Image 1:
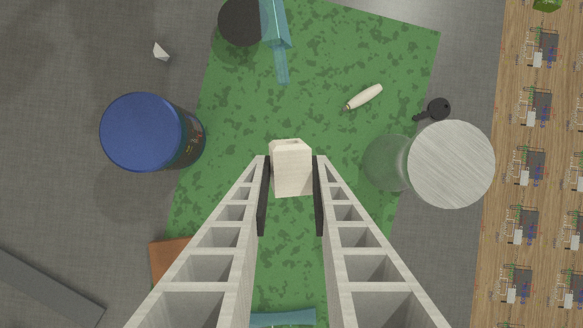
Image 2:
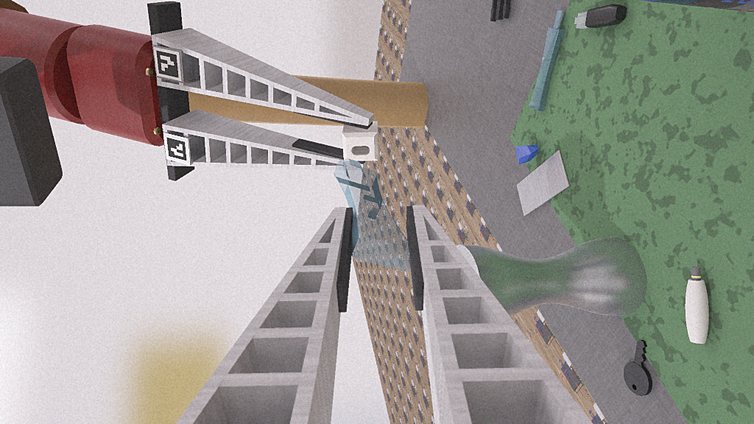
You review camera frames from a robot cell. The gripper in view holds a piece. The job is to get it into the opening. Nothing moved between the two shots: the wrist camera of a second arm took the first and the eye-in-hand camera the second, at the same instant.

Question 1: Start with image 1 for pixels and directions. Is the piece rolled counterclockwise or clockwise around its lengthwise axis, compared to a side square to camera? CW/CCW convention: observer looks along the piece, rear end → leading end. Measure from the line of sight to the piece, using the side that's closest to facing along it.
Clockwise
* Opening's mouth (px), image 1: (291, 141)
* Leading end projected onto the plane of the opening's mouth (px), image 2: (354, 146)

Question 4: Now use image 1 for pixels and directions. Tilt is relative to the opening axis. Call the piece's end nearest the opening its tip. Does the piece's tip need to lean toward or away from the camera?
It needs to lean away from the camera.

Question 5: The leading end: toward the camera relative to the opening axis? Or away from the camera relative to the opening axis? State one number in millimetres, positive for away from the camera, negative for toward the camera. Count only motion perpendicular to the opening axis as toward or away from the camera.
-3.8

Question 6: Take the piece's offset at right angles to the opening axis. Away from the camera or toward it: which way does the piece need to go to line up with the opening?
away
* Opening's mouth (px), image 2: (360, 150)
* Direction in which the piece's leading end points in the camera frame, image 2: [-0.17, -0.40, 0.90]
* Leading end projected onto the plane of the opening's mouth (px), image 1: (286, 143)
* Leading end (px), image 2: (351, 163)
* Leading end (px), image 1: (283, 84)

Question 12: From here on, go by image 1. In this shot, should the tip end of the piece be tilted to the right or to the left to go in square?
It should be tilted to the left.

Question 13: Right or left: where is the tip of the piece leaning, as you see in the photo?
right
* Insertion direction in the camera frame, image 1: [0.04, 0.97, 0.23]

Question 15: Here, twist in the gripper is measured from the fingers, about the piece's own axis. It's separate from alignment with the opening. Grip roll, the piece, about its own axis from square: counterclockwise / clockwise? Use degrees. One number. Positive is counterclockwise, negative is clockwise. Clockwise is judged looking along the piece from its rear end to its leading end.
-22

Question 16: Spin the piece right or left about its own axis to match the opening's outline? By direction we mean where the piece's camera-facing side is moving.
Right
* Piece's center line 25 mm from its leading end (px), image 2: (358, 181)
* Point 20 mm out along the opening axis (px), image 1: (289, 93)

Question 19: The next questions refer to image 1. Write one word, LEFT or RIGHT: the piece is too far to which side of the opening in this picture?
LEFT

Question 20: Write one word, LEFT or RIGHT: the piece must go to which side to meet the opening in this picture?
RIGHT
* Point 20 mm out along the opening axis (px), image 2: (359, 165)
